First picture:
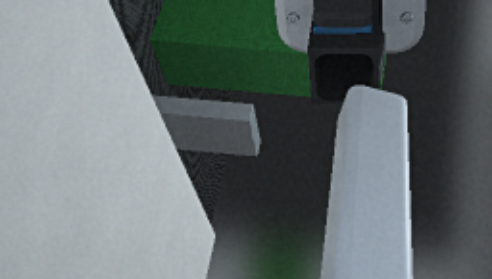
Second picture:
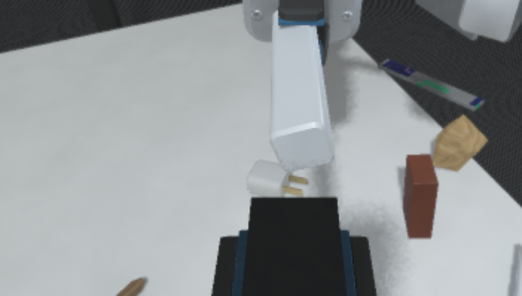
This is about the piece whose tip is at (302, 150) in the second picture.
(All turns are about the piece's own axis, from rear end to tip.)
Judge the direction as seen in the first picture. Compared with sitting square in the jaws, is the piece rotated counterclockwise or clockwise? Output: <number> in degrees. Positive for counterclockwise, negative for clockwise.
-17.1
